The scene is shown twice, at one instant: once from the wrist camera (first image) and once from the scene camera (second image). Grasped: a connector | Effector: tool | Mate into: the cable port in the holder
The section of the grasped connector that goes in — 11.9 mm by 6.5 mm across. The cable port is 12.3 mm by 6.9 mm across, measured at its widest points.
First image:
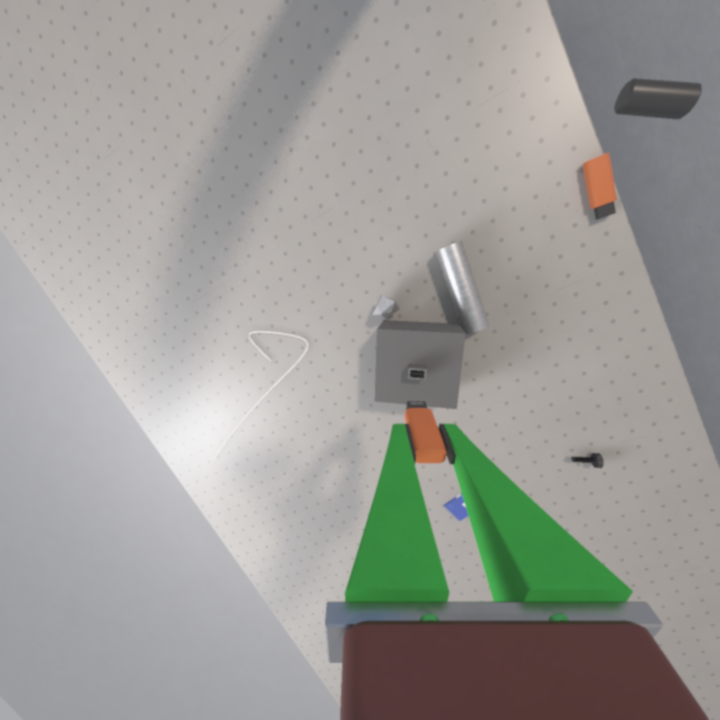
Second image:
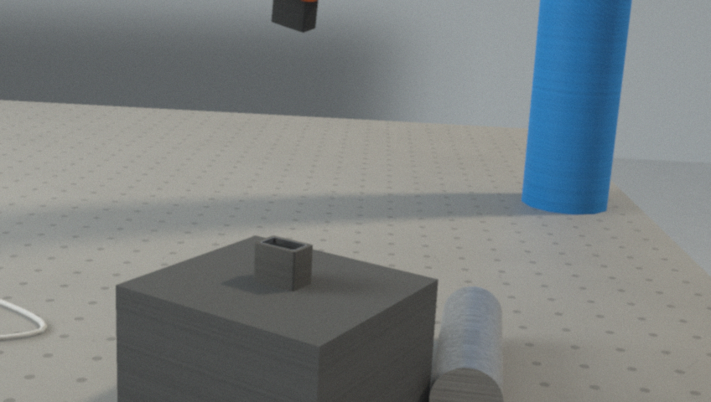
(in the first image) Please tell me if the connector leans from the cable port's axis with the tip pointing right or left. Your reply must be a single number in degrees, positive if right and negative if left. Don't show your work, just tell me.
-11
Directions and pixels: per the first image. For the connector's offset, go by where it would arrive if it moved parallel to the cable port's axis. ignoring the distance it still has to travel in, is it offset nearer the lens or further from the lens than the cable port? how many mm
nearer the lens, 1.4 mm
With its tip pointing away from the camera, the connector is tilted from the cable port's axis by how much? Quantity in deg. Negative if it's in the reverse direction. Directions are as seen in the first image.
-10
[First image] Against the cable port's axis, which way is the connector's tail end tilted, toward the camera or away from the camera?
Away
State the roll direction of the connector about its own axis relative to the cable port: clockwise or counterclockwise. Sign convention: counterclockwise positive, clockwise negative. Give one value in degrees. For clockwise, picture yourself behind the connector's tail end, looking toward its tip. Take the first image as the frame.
0
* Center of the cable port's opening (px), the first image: (417, 374)
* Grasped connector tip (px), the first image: (415, 405)
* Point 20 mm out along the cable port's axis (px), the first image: (416, 382)
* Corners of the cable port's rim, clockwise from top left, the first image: (410, 369), (425, 370), (424, 378), (409, 377)
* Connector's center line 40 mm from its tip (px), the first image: (428, 449)
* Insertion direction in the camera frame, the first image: [0.19, -0.28, 0.94]
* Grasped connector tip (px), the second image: (293, 25)
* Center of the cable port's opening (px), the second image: (283, 243)
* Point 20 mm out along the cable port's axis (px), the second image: (285, 180)
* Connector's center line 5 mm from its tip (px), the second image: (294, 8)
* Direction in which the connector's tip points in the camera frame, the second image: [-0.12, 0.87, 0.47]
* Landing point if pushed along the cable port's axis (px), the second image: (286, 242)
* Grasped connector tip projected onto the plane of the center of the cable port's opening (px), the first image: (417, 372)
